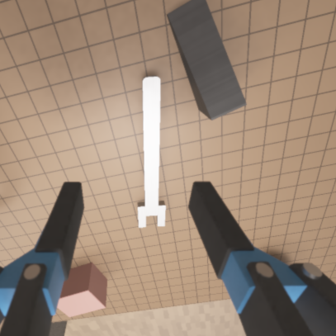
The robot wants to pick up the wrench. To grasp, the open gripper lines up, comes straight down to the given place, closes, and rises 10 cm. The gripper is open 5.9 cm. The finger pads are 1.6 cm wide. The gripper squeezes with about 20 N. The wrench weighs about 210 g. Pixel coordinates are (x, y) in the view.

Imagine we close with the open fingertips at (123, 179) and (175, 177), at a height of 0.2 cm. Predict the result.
It's held firmly, and lifts cleanly.
